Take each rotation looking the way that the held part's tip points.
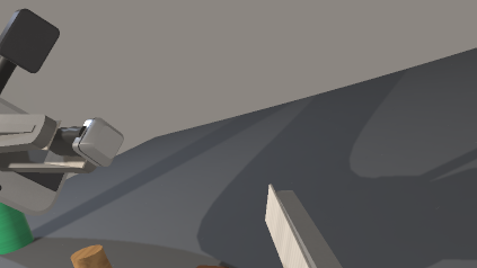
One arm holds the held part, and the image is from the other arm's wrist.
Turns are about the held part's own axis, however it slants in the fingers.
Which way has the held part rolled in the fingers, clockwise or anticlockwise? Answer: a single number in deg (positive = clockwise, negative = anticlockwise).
-7
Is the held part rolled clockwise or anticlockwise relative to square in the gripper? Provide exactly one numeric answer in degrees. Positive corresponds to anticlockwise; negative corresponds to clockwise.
7
